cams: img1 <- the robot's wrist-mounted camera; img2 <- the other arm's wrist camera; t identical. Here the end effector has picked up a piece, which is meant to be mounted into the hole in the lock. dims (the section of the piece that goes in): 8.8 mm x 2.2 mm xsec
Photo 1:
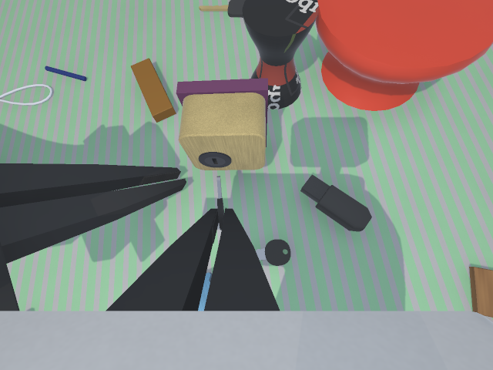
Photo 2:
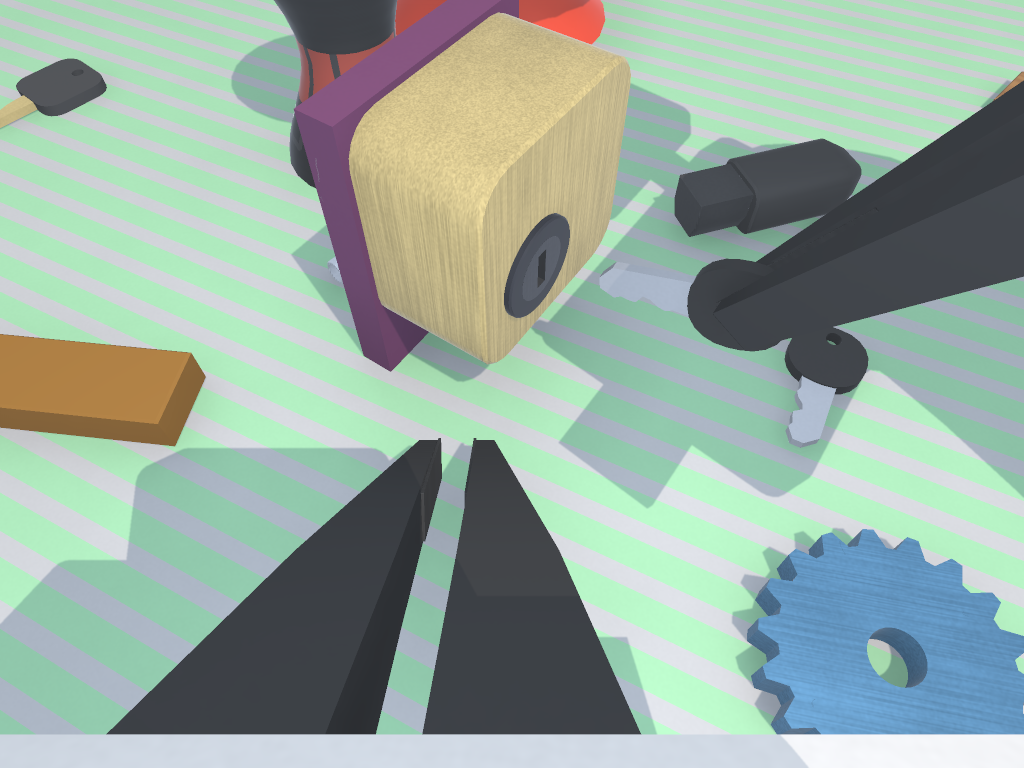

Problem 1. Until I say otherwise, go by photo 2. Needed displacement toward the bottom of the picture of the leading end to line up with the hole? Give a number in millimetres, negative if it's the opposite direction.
3.4
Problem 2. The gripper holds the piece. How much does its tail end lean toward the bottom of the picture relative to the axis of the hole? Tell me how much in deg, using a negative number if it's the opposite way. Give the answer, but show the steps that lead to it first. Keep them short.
Leading end at (601, 279)
20 mm back along its center line: (697, 298)
If it were straight, that would be at (689, 321)
The difference has a component of 24.6 px toward the top of the picture
At about 5.21 px/mm, that's 24.6 / 5.21 = 4.7 mm
Its tail end leans asin(4.7 / 20) = 14° that way, so its leading end points toward the bottom of the picture
=> -14
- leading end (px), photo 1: (218, 177)
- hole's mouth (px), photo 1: (215, 161)
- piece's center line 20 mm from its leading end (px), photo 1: (220, 202)
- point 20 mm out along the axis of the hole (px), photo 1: (213, 188)
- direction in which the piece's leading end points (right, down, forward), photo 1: [-0.11, -0.85, 0.51]
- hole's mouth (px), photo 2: (541, 268)
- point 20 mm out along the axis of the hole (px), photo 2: (624, 309)
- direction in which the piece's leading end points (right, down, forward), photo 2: [-0.88, -0.24, 0.40]
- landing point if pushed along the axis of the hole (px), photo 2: (550, 255)
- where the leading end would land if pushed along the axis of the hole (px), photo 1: (219, 160)
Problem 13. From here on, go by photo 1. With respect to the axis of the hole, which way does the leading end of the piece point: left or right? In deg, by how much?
left, 6 degrees
